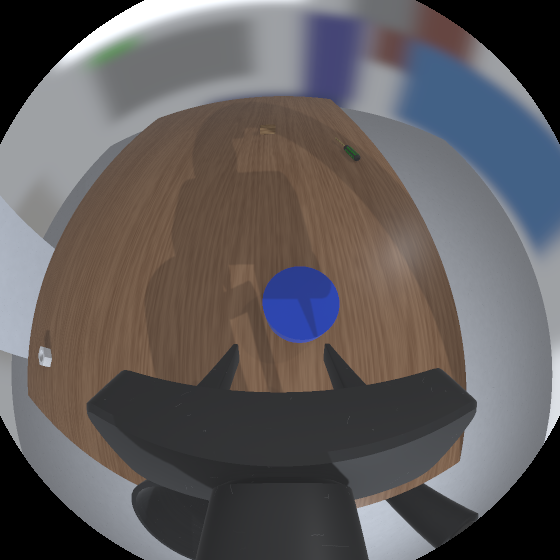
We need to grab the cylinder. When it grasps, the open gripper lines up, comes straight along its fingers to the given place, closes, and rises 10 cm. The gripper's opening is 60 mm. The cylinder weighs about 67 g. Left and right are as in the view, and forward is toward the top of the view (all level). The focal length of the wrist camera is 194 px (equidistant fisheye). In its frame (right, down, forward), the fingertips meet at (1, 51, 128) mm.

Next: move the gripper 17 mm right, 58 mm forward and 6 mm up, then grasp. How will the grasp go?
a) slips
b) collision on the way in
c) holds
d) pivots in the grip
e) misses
e

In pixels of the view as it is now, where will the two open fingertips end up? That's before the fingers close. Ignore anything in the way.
(264, 273) and (341, 273)

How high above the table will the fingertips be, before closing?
41 mm

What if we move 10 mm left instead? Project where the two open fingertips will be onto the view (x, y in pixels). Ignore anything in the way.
(225, 351) and (310, 352)

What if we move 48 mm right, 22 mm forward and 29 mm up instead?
(312, 311) and (399, 307)

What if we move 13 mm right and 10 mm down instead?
(259, 353) and (337, 351)

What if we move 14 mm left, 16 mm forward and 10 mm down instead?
(225, 332) and (302, 332)
